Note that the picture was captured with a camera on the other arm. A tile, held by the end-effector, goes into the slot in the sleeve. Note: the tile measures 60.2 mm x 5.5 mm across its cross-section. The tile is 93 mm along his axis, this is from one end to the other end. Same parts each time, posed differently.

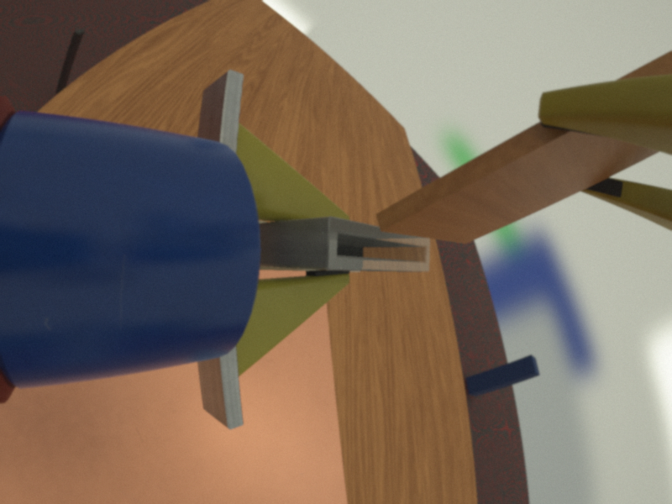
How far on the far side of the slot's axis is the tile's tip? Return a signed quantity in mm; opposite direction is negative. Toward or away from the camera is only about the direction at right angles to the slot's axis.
+4.5
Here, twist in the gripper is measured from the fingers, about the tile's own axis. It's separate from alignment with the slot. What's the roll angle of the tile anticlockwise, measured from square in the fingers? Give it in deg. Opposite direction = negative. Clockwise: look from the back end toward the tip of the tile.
0
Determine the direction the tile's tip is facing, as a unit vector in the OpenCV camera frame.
[-0.67, 0.36, 0.65]

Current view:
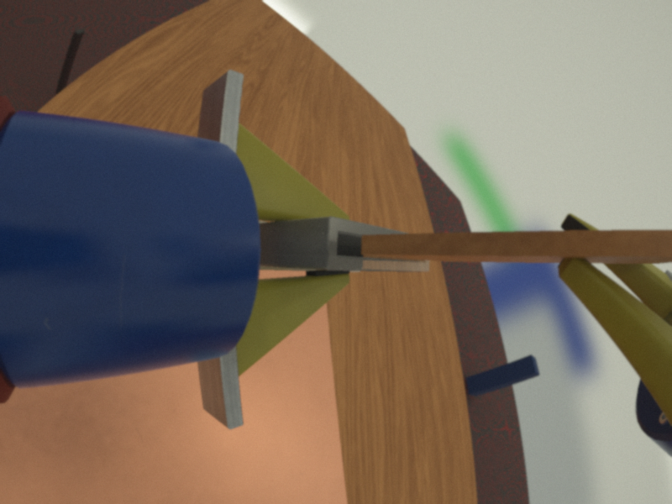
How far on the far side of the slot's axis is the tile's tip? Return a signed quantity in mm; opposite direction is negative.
0.0
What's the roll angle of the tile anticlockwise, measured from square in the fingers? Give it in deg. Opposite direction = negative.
-19
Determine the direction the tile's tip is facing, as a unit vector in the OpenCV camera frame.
[-0.78, 0.00, 0.63]

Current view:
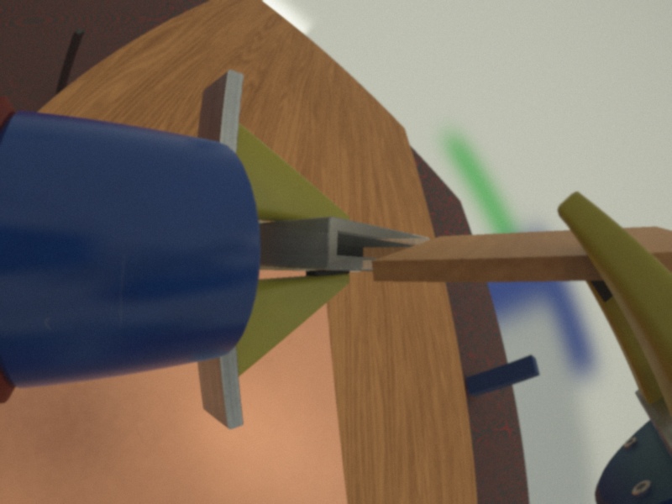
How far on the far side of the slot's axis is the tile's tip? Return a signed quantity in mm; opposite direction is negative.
-3.2
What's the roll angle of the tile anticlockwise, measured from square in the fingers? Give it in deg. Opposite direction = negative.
+20
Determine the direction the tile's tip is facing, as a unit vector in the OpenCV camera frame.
[-0.82, 0.03, 0.57]
